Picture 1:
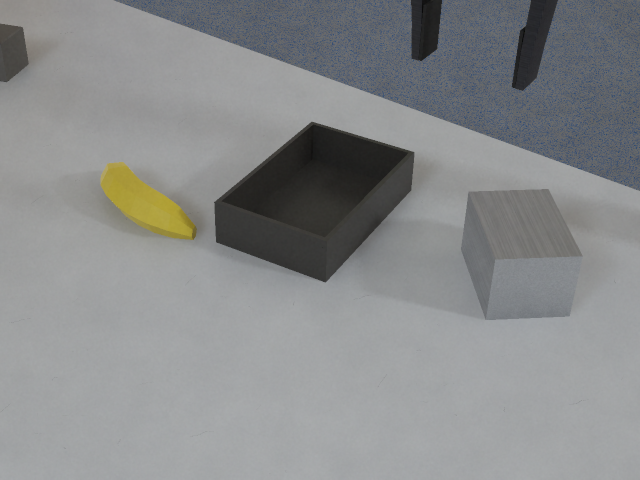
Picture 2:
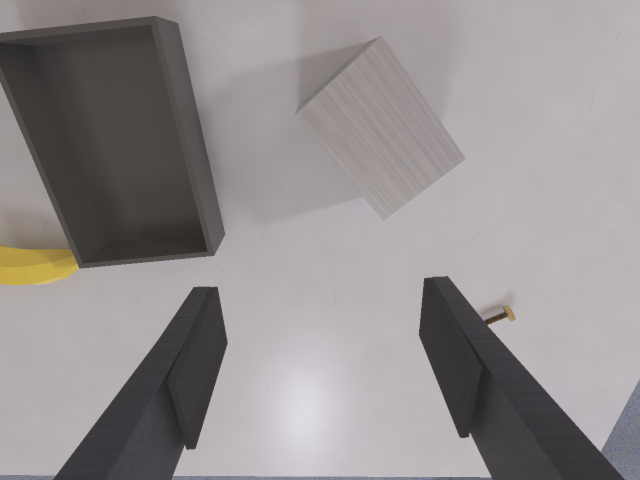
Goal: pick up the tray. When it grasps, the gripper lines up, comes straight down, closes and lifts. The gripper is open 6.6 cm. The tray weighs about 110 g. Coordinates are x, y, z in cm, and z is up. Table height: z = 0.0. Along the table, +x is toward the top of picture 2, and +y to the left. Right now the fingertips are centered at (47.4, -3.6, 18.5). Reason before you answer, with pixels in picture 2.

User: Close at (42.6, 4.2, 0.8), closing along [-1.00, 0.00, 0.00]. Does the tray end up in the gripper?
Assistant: Open fingertips: (215, 192) and (224, 266)
Their height above the table: 0.8 cm
Way in: a finger hits the tray at (202, 205).
Answer: No.
